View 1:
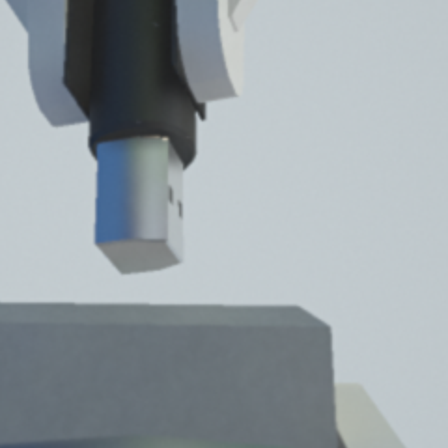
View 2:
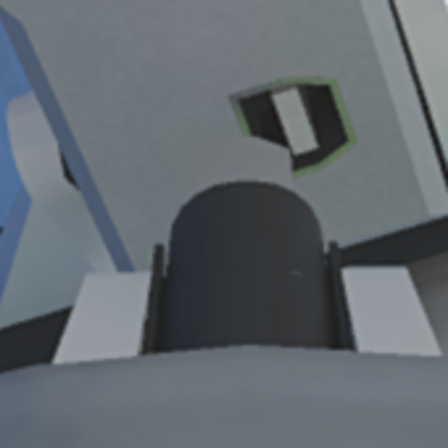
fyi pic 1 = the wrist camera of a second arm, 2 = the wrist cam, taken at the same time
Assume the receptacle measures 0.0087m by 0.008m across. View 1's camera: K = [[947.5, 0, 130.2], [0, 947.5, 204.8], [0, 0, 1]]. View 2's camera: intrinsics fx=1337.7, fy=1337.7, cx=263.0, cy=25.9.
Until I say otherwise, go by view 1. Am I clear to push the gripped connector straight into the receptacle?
No. Tilt the gripped connector's back end 8 degrees toward the viewer, pivoting on its leading end. Twist it 18 degrees anticlockwise, as seen from its back end. Shift the gripped connector 4.7 mm to the right and 1.4 mm toward the viewer. Then slide it straight in.
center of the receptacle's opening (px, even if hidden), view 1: x=188, y=335
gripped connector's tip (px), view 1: x=141, y=257
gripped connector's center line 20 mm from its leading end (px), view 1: x=143, y=92
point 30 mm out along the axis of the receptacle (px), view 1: x=188, y=59
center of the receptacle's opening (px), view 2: x=296, y=126
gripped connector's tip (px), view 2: x=245, y=180
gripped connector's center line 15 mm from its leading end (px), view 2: x=246, y=270
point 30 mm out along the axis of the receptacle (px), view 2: x=336, y=351
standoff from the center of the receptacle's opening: 8.2 mm
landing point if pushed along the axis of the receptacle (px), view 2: x=239, y=129
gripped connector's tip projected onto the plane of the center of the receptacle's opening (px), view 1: x=140, y=337
